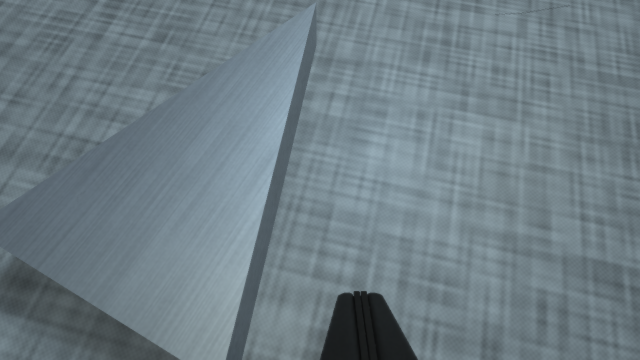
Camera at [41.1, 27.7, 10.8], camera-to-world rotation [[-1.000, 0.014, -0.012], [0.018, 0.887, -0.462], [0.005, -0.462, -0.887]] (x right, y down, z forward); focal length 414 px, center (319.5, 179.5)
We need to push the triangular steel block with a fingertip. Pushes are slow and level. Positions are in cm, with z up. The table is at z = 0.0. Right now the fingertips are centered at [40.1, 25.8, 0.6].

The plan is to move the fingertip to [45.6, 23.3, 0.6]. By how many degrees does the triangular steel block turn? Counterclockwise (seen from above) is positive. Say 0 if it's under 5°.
-36

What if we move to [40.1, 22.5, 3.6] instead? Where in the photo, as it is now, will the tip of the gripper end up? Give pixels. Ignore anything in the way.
[362, 115]

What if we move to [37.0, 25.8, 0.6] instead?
[485, 300]
